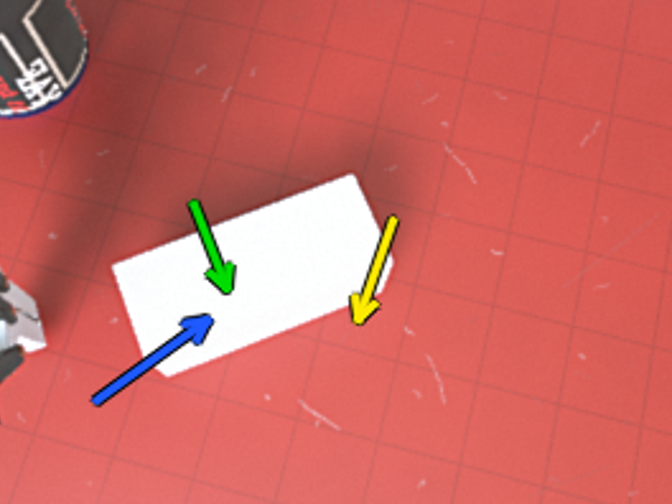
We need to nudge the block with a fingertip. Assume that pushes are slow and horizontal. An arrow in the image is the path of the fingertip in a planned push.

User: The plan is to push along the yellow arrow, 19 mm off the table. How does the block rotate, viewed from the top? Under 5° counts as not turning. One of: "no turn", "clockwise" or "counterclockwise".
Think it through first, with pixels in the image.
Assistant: The push goes from [393, 219] to [358, 319].
In the image, it goes mostly down.
The center of mass is at [256, 279].
The push's line passes right of the center of mass.
Pushing down, right of the center of mass, turns it clockwise.
Answer: clockwise
